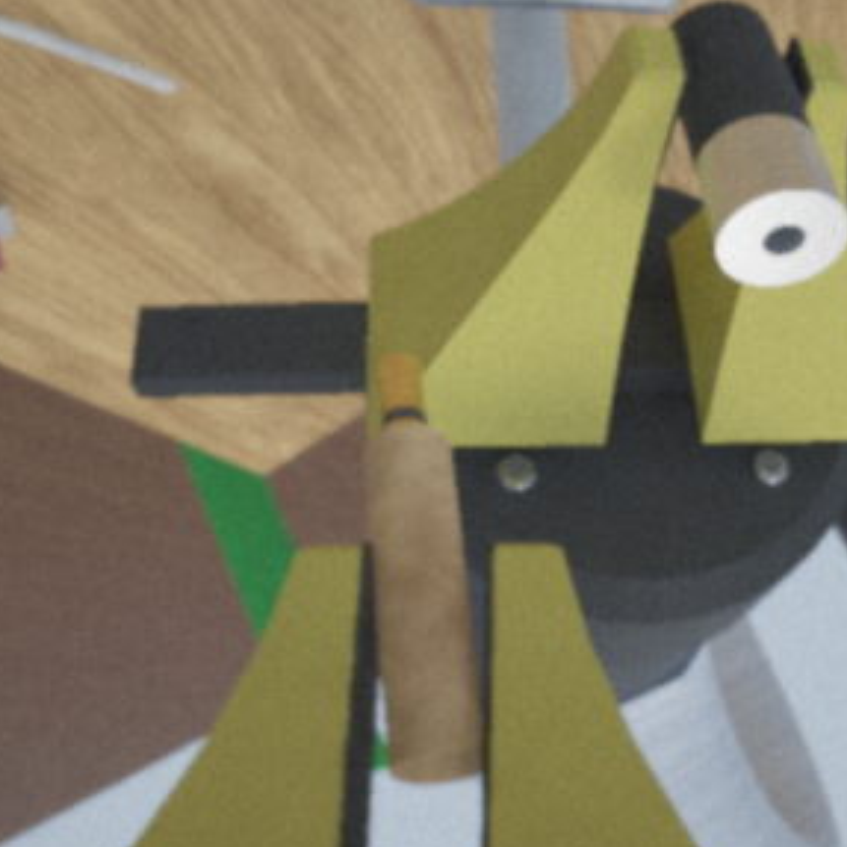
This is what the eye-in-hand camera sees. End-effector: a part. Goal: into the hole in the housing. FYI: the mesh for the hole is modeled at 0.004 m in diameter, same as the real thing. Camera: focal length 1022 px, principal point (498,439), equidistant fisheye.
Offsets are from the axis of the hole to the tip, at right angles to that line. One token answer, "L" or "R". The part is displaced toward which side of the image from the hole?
L
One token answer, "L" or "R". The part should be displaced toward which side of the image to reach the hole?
R
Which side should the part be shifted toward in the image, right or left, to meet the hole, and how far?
Right, 32.8 mm
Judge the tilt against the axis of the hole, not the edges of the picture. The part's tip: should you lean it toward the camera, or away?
toward
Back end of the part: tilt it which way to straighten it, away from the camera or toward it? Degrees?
Away from the camera, 3°
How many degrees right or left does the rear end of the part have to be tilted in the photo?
4° left.
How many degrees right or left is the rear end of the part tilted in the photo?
4° right.
